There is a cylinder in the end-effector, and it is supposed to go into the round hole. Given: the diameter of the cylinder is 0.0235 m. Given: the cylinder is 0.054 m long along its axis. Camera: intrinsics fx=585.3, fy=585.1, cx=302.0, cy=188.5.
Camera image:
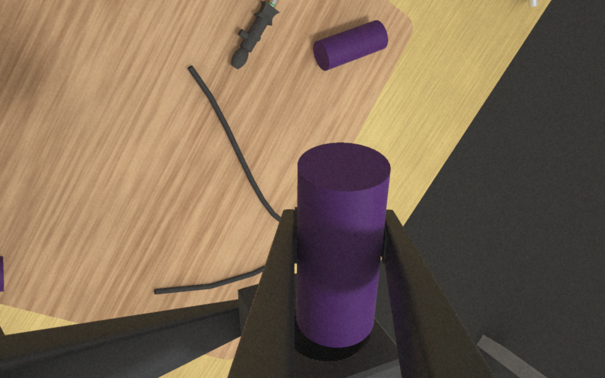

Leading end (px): (335, 317)
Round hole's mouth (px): (326, 329)
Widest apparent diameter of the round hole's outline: 79 px
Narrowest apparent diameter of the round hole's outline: 55 px
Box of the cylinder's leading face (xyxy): [296, 290, 373, 347]
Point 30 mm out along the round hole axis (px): (328, 248)
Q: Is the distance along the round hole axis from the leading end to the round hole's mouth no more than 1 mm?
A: No
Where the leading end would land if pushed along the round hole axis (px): (334, 327)
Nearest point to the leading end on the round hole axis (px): (327, 318)
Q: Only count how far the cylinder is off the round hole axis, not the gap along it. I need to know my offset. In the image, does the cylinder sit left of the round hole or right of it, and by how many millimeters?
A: Right of it, 2.4 mm
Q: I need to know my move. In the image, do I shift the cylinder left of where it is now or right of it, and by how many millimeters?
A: Left of it, 2.4 mm
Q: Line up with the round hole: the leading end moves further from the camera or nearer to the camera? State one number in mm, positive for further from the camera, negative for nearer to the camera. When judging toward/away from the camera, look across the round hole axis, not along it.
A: -0.6
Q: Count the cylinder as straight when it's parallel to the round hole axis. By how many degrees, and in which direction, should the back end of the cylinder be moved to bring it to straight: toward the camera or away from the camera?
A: 4°, away from the camera
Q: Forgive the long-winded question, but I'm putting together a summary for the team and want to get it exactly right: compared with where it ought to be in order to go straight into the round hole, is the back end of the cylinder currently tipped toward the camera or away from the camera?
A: Toward
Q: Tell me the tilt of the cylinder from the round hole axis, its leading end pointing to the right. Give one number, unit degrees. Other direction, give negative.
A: -1
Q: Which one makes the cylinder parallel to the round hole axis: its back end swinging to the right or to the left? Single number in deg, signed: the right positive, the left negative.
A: -1
